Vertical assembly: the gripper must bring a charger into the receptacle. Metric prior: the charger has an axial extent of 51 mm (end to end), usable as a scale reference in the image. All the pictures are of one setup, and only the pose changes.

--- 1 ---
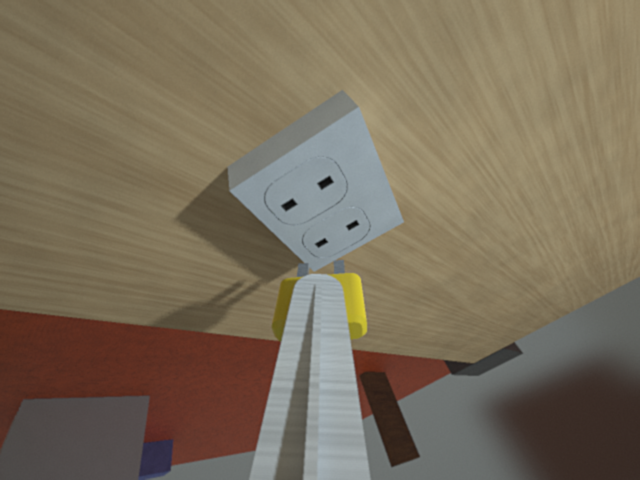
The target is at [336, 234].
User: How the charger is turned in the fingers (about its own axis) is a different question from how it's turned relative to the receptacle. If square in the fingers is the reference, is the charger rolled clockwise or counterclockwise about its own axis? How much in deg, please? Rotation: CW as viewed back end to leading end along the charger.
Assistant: counterclockwise, 10°
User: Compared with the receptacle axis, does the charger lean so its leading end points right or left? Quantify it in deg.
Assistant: right, 13°
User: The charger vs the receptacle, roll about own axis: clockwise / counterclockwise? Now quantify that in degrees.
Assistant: clockwise, 21°
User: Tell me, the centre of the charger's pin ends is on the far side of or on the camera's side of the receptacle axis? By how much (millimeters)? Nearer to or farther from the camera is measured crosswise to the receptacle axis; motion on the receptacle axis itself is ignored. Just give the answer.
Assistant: far side, 10.8 mm
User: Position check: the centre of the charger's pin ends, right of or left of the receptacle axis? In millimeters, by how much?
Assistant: left, 15.6 mm
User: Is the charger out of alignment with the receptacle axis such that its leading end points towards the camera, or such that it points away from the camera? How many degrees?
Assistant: away, 16°
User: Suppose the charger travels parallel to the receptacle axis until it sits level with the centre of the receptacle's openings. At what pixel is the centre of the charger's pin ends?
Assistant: [317, 253]
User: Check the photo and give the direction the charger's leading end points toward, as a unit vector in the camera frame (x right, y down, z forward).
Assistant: [0.03, -0.56, 0.83]
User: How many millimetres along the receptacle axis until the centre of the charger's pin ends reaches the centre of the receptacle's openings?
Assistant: 8.4 mm

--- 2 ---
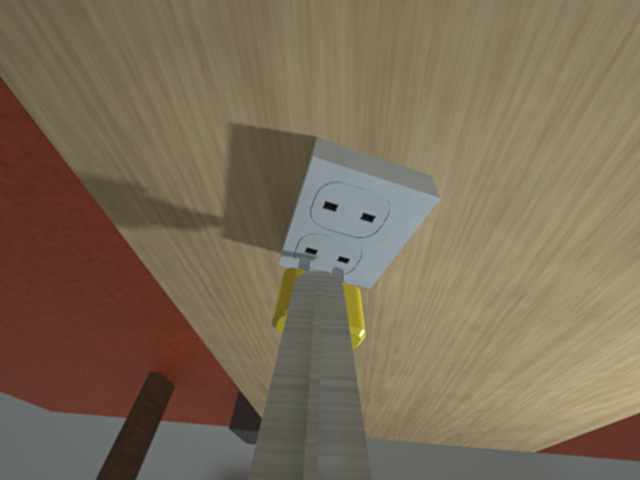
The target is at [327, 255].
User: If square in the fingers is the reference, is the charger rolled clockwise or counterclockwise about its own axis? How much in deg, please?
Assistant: clockwise, 19°
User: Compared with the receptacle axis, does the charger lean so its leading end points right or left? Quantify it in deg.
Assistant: left, 3°
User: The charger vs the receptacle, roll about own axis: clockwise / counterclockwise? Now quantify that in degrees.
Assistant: clockwise, 3°
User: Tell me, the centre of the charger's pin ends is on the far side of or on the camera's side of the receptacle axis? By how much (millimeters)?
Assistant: camera's side, 0.2 mm
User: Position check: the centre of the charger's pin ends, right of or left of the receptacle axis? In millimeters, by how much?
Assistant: left, 3.4 mm
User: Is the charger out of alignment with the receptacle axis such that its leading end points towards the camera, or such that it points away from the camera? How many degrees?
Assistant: away, 10°
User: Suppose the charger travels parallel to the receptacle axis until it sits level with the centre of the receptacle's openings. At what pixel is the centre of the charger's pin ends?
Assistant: [322, 254]
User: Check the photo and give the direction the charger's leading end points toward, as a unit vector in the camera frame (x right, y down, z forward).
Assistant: [0.03, -0.56, 0.83]
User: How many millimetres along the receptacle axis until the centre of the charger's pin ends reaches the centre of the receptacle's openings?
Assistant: 8.1 mm

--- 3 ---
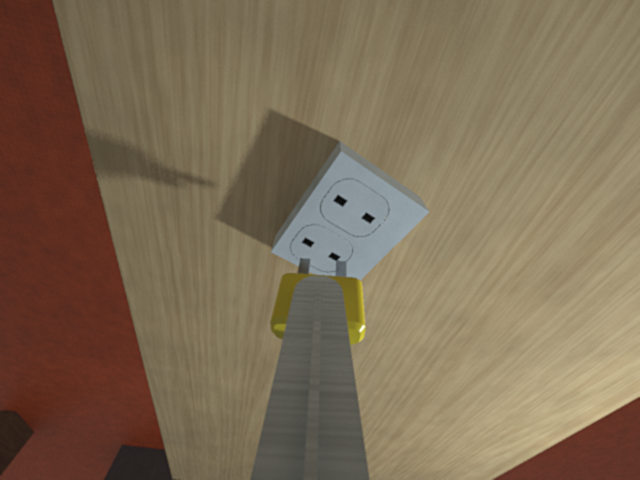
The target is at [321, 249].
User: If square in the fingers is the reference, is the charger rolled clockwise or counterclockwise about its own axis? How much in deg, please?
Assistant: 0°
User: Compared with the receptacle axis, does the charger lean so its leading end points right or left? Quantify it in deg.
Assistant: right, 2°
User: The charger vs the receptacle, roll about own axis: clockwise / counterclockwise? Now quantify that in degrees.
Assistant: counterclockwise, 31°
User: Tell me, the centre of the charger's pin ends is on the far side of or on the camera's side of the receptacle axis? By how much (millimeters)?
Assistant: camera's side, 7.1 mm
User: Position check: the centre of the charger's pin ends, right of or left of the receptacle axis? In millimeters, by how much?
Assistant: right, 1.4 mm
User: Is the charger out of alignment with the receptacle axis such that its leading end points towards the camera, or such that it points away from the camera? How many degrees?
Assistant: towards, 3°
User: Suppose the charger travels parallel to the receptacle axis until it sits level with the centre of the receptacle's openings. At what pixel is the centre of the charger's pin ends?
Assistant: [323, 241]
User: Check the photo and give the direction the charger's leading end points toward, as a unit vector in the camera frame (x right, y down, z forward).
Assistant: [0.07, -0.61, 0.79]
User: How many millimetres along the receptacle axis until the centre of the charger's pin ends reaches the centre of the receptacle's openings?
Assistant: 21.8 mm

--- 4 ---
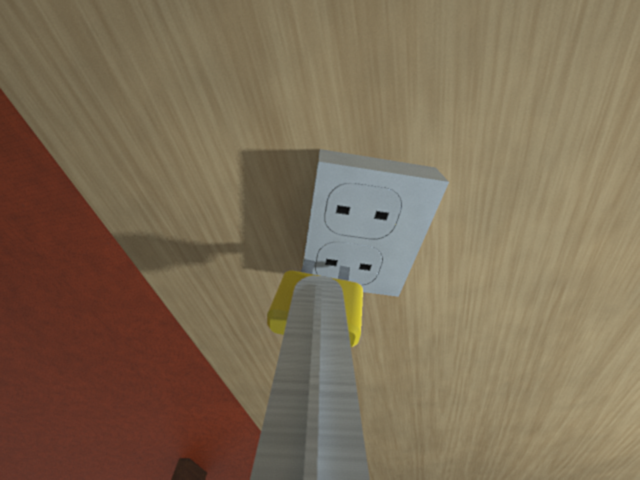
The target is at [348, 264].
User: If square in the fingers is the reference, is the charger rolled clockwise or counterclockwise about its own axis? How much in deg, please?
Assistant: clockwise, 3°
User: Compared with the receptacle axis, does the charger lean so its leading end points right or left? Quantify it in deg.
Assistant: right, 8°
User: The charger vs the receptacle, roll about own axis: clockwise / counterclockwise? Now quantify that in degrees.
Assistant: counterclockwise, 3°
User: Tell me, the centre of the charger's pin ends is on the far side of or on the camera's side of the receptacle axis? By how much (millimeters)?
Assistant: camera's side, 3.4 mm
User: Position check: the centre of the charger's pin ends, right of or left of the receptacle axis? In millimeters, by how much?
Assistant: left, 13.3 mm
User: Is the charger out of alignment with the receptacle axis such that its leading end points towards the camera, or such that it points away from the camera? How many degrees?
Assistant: away, 2°
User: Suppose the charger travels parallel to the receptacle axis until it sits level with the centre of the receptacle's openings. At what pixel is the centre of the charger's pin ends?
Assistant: [327, 261]
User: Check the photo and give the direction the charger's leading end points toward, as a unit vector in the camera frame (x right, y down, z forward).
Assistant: [0.16, -0.54, 0.82]
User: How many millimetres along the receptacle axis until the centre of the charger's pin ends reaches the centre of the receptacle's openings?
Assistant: 3.8 mm

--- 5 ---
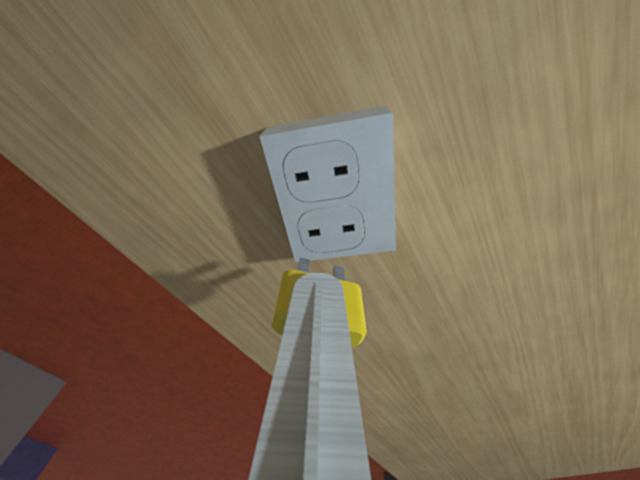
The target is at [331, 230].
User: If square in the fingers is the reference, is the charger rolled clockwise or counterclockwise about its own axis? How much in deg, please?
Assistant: clockwise, 13°
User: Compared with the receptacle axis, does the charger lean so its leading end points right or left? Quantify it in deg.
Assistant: 0°
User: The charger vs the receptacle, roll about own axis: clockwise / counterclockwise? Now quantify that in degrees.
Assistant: clockwise, 25°
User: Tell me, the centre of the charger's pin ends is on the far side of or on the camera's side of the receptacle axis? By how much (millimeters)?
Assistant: far side, 15.6 mm
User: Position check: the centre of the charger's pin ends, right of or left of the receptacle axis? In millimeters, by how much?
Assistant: left, 6.0 mm
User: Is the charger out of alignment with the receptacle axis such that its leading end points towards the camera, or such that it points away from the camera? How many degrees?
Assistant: 0°
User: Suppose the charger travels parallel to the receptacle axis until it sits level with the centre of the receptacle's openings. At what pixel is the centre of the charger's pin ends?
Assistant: [321, 250]
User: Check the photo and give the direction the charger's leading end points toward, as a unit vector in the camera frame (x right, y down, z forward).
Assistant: [0.03, -0.56, 0.83]
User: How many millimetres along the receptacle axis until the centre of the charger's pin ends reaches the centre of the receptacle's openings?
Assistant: 14.8 mm

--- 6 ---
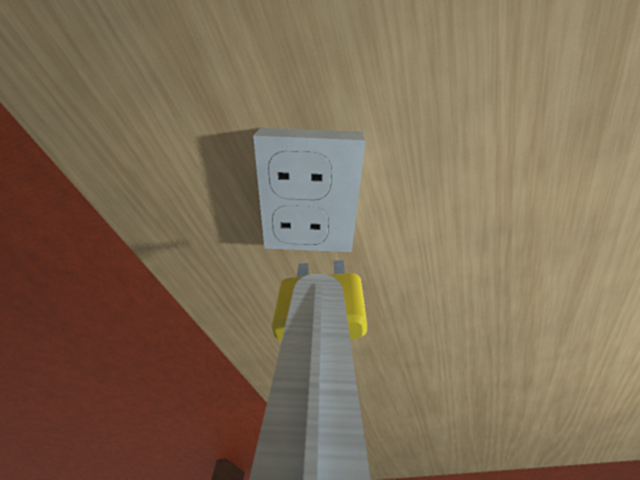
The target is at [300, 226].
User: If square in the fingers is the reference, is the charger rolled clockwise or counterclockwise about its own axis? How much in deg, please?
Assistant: counterclockwise, 9°
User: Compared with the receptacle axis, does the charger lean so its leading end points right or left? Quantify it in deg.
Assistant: 0°
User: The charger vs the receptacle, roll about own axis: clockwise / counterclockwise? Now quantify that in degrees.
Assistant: counterclockwise, 9°
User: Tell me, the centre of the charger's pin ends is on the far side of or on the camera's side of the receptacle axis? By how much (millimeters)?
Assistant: far side, 1.2 mm
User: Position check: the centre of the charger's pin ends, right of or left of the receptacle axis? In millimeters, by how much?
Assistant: right, 16.5 mm
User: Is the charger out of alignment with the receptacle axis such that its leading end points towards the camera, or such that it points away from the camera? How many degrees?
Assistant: 0°
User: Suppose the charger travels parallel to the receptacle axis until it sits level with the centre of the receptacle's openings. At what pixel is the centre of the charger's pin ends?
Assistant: [322, 229]
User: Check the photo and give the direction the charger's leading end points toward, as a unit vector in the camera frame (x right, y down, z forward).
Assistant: [0.03, -0.56, 0.83]
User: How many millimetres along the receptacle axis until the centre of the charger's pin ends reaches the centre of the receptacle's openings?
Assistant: 39.9 mm

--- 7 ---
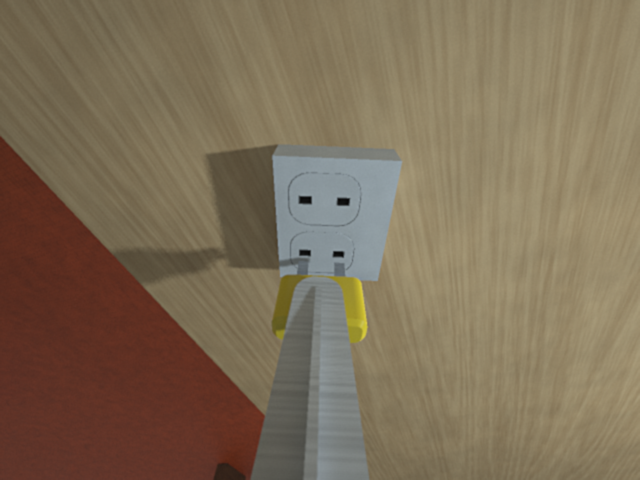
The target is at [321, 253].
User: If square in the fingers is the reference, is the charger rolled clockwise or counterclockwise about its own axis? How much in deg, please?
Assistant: 0°
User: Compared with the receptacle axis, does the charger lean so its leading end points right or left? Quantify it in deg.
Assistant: 0°
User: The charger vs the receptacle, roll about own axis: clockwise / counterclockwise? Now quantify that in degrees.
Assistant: 0°
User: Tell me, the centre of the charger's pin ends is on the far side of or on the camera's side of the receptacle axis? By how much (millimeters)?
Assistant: 0.0 mm
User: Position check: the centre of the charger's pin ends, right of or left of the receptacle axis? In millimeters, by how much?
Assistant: 0.0 mm
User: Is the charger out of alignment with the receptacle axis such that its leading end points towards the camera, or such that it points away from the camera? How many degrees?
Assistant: 0°
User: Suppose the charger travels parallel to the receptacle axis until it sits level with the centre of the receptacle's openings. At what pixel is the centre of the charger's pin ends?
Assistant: [321, 253]
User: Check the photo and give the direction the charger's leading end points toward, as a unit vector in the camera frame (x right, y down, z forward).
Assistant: [0.03, -0.56, 0.83]
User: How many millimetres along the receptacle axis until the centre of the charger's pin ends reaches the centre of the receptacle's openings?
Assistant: 10.7 mm
